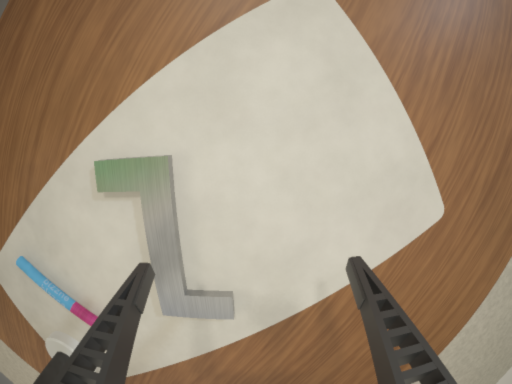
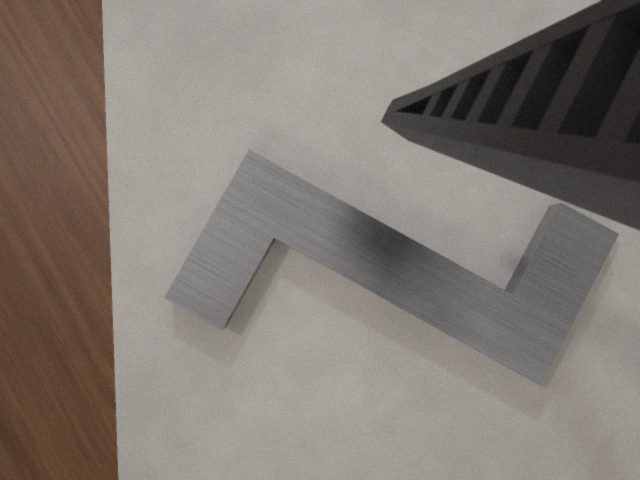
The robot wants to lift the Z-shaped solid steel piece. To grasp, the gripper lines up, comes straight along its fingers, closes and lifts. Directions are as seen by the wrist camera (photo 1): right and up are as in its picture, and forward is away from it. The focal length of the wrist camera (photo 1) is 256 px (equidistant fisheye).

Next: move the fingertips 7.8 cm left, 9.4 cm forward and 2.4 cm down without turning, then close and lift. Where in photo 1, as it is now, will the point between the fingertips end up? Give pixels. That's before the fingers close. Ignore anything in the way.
(165, 260)

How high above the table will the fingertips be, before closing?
0.9 cm

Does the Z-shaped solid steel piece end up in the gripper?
Yes.

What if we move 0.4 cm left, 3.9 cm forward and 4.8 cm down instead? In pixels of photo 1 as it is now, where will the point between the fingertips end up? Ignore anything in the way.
(244, 318)

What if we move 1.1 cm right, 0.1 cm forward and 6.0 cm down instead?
(268, 364)
